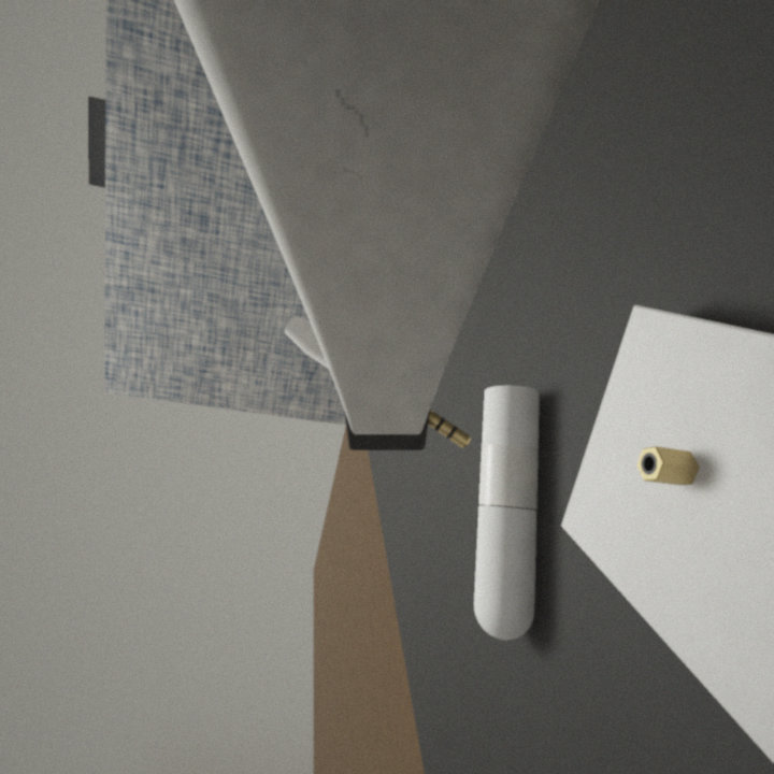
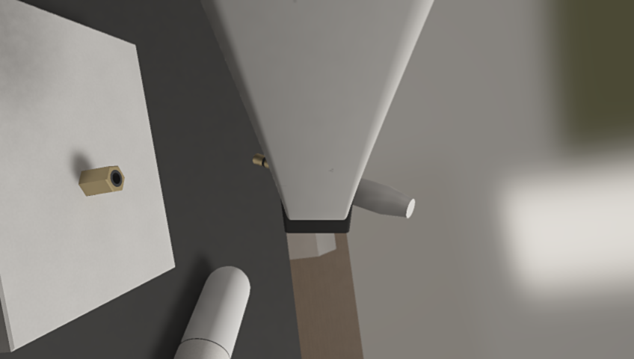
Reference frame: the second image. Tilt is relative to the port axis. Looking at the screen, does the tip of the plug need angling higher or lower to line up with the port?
Lower

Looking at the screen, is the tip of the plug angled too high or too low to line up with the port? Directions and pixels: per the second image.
Too high

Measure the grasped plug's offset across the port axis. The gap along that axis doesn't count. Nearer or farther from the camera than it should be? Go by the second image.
farther

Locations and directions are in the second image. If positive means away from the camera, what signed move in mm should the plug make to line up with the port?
-1.5 mm

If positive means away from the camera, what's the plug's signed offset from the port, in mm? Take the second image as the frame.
+1.5 mm

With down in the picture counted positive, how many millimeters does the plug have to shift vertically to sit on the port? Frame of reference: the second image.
-1.3 mm

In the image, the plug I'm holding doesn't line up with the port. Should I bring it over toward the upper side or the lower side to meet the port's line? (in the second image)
upper

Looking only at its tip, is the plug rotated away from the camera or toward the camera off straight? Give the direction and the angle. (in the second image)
Away from the camera, 22°

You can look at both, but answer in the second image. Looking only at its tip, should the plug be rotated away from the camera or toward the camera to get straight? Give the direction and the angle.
Toward the camera, 22°
